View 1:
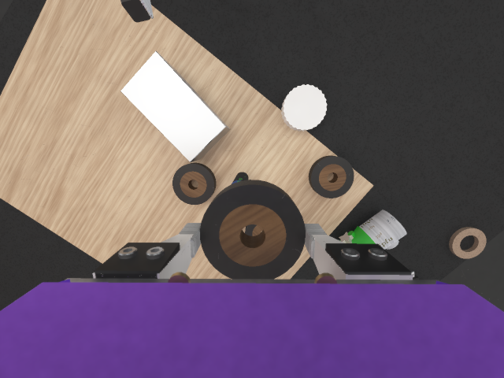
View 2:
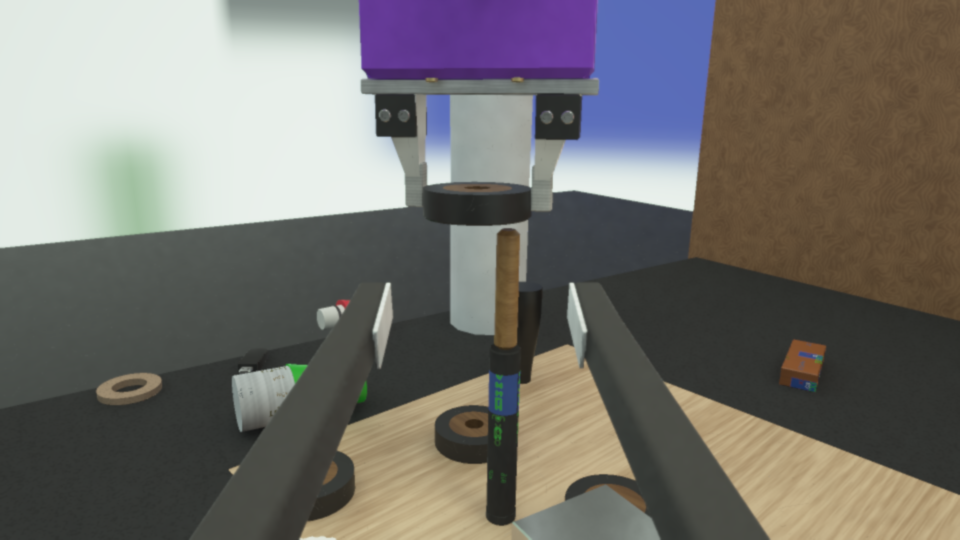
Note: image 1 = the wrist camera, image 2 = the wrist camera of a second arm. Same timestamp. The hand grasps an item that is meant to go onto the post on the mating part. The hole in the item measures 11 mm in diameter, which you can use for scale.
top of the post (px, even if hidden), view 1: [225, 220]
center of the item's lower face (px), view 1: [252, 225]
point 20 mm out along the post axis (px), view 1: [219, 236]
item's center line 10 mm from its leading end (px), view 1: [252, 234]
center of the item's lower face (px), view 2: [477, 216]
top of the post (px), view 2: [508, 229]
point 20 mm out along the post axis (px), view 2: [509, 181]
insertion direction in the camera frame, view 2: [-0.01, 0.96, 0.27]
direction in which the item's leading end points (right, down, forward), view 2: [-0.01, 0.97, 0.25]
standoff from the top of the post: 4 mm
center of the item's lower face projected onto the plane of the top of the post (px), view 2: [477, 227]
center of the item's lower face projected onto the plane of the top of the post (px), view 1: [252, 222]
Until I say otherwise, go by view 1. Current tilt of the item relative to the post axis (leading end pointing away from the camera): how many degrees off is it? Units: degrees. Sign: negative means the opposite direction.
-1
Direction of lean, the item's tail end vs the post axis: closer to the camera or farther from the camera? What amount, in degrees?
farther, 1°
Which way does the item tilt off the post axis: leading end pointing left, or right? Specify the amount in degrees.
left, 1°
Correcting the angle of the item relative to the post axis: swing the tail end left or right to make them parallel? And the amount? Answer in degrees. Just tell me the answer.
left, 1°
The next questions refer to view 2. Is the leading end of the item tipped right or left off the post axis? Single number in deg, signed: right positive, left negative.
0
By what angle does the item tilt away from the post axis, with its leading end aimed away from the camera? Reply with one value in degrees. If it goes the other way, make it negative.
-1
